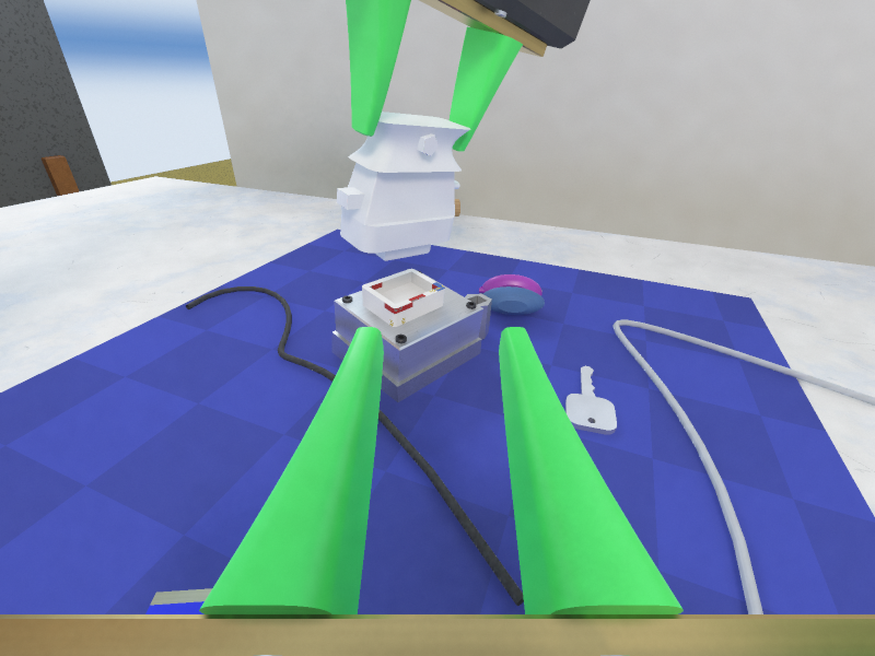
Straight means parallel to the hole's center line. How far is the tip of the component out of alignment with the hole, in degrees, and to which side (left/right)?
6 degrees, left
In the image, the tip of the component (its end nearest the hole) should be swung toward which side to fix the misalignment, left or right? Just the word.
right
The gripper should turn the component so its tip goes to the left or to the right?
So the tip goes to the right.
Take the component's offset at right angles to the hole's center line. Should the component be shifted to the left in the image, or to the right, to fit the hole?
It should be shifted to the right.
